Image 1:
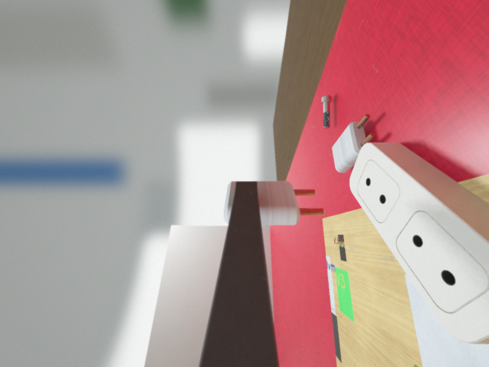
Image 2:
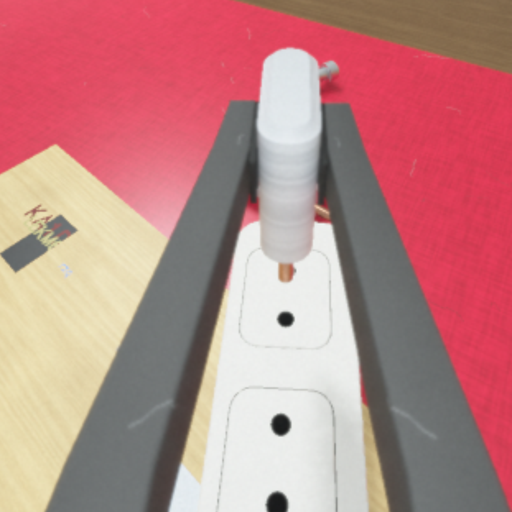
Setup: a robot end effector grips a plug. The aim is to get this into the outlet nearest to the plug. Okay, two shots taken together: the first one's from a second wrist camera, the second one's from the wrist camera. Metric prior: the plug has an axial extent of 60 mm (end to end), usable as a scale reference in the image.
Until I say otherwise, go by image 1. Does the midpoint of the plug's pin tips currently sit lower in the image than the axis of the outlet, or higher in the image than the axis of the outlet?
lower

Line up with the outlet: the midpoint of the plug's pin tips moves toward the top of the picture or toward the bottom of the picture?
up

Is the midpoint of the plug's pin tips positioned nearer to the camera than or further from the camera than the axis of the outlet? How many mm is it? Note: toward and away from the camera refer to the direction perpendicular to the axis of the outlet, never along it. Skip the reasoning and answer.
nearer, 8.7 mm

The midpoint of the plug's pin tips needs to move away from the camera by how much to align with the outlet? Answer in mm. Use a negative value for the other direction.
8.7
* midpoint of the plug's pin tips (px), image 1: [319, 201]
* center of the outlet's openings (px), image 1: [374, 190]
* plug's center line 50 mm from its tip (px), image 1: [241, 201]
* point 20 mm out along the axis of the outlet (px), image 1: [345, 190]
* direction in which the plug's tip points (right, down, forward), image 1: [1.00, 0.00, -0.03]
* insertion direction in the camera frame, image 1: [1.00, 0.00, -0.03]
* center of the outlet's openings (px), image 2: [286, 293]
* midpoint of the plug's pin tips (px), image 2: [286, 249]
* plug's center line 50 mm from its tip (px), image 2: [289, 117]
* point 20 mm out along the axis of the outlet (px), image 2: [287, 259]
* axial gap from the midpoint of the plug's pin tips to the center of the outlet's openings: 41.2 mm
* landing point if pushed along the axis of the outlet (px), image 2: [284, 325]
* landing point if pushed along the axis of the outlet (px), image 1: [384, 201]
